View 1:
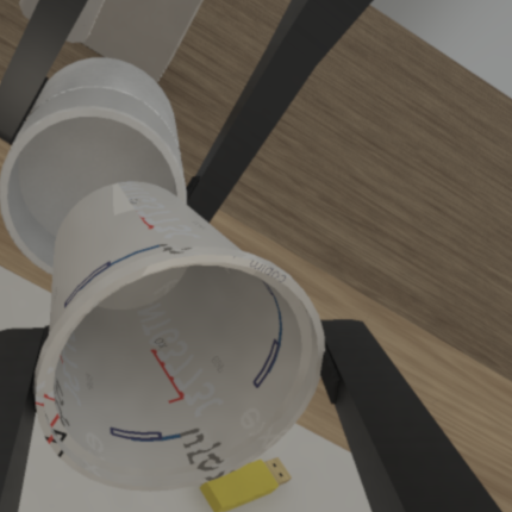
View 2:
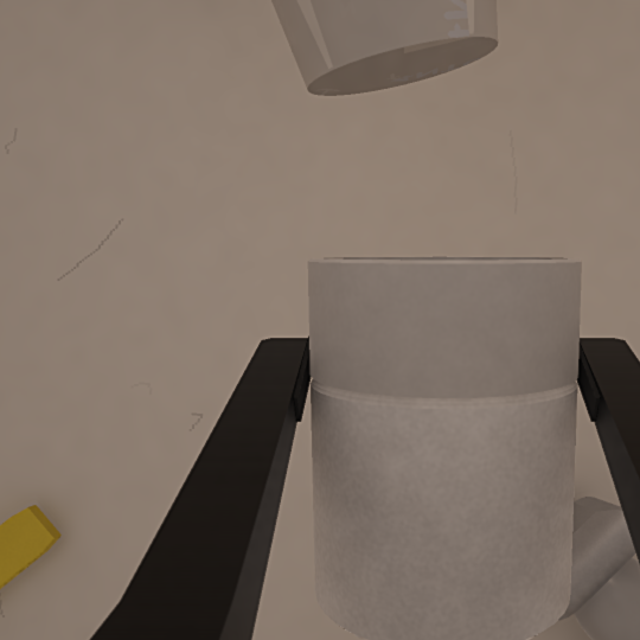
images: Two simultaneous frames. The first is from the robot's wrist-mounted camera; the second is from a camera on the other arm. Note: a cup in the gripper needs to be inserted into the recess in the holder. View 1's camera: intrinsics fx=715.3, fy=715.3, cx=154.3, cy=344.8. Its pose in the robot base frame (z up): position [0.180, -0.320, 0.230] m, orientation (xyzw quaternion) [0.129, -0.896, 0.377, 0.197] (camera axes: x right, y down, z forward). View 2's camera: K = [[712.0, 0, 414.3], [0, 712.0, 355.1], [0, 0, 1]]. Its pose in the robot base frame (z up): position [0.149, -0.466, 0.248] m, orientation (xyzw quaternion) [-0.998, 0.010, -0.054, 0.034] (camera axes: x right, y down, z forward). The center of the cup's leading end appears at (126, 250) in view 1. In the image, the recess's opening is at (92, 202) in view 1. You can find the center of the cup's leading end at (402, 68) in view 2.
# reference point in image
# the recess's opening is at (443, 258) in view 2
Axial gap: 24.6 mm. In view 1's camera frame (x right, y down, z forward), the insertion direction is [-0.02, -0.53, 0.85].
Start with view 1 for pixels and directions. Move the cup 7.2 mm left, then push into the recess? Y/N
No. Swing the cup's tail end 13 degrees left and 3 degrees towards the camera, pivoting on its tip. Then make that move, and push it straight in.
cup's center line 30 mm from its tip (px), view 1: (169, 350)
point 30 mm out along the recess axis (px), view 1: (83, 267)
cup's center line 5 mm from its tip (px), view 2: (393, 28)
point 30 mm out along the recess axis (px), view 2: (445, 35)
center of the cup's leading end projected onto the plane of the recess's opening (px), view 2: (402, 258)
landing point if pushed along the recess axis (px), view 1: (128, 199)
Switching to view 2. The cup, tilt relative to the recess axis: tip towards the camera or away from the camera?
away
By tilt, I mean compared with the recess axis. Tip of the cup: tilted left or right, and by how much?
Right by 13°
